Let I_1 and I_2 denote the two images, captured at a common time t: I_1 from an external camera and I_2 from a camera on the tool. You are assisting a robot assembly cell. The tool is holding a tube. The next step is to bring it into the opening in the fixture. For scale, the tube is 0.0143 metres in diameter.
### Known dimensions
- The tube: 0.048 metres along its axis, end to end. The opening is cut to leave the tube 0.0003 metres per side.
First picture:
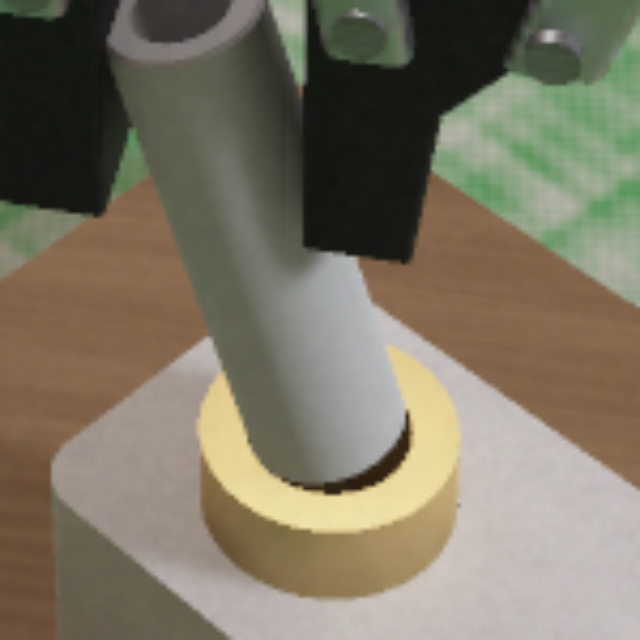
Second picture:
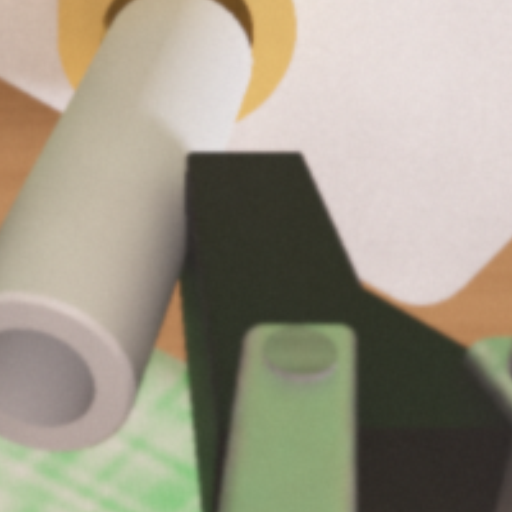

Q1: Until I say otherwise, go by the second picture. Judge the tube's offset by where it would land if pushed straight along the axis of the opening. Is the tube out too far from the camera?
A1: Yes
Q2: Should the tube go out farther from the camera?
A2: No
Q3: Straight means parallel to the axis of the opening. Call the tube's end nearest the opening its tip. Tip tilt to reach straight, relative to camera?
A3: 3° toward the camera.
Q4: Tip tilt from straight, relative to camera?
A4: 3° away from the camera.
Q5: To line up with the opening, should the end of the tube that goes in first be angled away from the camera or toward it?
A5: toward
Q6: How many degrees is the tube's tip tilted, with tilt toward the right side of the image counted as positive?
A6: 15°
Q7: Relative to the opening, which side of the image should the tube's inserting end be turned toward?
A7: Left
